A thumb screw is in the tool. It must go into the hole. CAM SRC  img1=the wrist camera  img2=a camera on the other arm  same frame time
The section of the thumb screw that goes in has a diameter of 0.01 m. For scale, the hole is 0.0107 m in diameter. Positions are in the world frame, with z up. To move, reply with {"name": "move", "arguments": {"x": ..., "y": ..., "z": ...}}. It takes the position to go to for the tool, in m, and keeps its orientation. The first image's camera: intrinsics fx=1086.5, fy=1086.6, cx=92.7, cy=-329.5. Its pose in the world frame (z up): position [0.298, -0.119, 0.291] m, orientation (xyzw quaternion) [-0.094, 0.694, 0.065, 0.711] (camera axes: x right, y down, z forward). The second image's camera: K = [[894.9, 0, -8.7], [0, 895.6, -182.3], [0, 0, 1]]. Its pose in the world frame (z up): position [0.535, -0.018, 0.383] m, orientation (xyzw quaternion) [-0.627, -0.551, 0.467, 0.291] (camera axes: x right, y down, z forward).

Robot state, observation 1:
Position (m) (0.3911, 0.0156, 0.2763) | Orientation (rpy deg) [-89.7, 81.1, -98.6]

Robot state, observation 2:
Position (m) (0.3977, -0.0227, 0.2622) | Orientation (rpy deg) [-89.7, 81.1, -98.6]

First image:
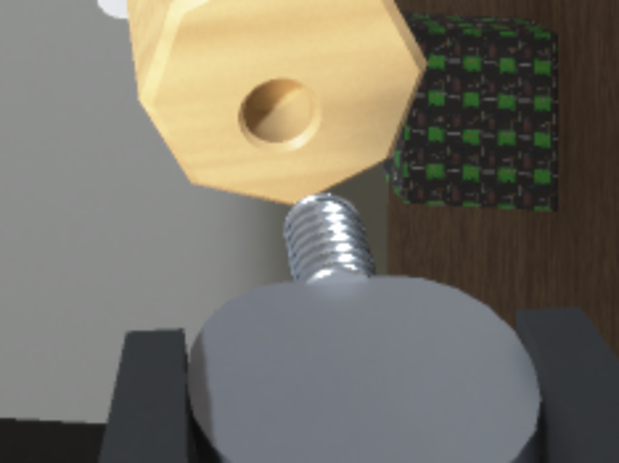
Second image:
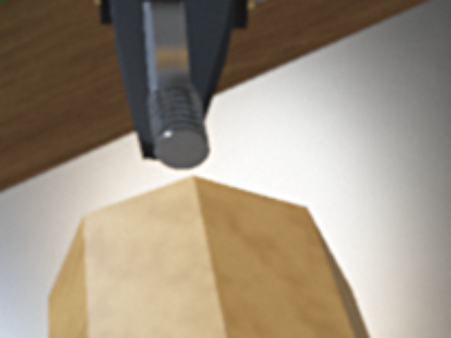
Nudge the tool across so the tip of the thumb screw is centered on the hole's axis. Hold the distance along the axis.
{"name": "move", "arguments": {"x": 0.3977, "y": -0.0199, "z": 0.2620}}
